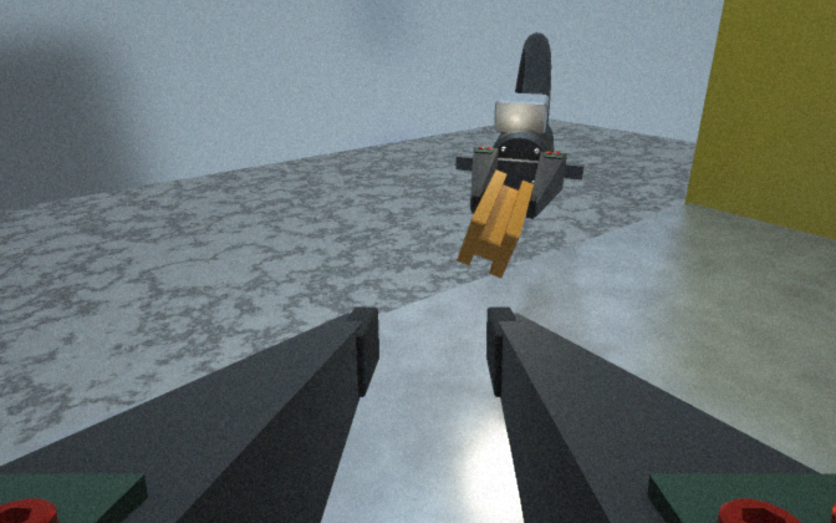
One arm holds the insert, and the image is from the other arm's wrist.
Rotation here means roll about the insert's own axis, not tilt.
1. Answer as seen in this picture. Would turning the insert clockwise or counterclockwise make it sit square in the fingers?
counterclockwise

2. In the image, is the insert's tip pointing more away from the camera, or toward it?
toward
